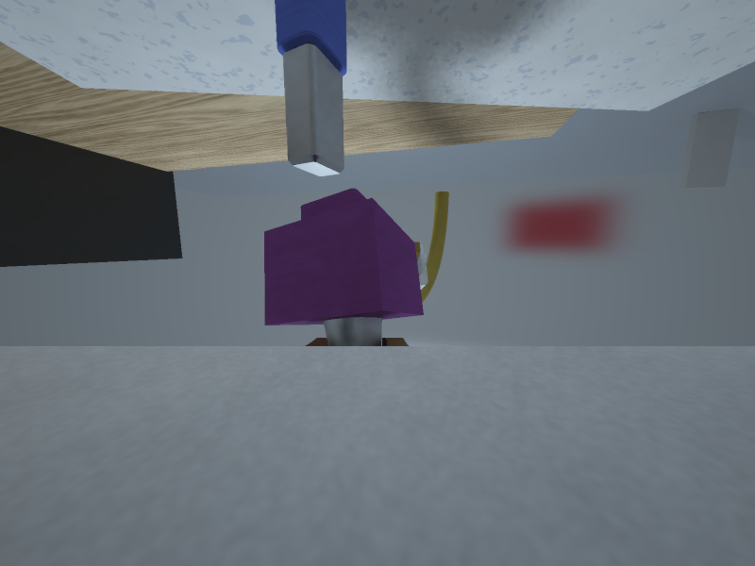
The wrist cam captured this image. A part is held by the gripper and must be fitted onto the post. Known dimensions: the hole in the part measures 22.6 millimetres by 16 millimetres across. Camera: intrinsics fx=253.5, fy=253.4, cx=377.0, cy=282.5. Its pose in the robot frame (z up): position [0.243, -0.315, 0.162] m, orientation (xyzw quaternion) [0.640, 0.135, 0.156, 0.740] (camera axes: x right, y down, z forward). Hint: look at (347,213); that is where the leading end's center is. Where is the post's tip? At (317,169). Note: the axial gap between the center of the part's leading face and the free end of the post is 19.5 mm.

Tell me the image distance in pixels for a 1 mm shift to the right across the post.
2.4
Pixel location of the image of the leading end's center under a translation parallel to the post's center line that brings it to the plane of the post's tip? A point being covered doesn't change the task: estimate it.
(346,159)
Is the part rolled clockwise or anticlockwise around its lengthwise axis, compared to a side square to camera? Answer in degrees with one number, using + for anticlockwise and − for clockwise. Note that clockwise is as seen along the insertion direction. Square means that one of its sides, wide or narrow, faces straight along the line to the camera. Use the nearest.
+28
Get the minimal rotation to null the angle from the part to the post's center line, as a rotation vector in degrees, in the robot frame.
[20, 3, 0]
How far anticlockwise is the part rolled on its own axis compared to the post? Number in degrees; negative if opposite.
-2
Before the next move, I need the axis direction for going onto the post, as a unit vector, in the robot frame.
[0.00, 0.00, -1.00]
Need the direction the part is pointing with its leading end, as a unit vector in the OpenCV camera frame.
[-0.09, -0.98, 0.19]
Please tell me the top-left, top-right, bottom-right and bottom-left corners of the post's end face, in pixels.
(292,165), (314,161), (340,173), (320,176)
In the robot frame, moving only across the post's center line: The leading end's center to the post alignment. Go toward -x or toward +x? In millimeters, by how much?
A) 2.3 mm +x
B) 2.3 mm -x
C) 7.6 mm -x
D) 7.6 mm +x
C
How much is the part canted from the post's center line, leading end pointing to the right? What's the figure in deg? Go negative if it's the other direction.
-2
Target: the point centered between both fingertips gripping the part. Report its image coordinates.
(360,351)
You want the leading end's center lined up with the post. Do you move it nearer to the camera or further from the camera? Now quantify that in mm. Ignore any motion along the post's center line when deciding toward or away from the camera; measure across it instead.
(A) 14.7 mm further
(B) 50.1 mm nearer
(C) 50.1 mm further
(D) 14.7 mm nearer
A
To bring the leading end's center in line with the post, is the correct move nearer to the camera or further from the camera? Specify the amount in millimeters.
further, 14.7 mm
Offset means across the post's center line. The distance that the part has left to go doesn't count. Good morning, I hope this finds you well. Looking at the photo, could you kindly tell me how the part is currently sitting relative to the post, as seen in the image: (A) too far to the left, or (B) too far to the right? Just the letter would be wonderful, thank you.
B
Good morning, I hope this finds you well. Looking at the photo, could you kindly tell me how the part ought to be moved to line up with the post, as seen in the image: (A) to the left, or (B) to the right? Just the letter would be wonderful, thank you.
A
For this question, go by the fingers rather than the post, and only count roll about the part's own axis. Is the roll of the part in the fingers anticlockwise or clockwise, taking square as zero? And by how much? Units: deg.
anticlockwise, 24°
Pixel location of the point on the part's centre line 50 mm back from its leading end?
(356,345)
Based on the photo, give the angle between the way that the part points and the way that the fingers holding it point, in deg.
71°
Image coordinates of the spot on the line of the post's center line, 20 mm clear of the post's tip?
(319,218)
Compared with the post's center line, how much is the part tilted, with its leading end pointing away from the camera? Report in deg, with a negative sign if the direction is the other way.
+20
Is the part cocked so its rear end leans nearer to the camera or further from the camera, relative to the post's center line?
nearer
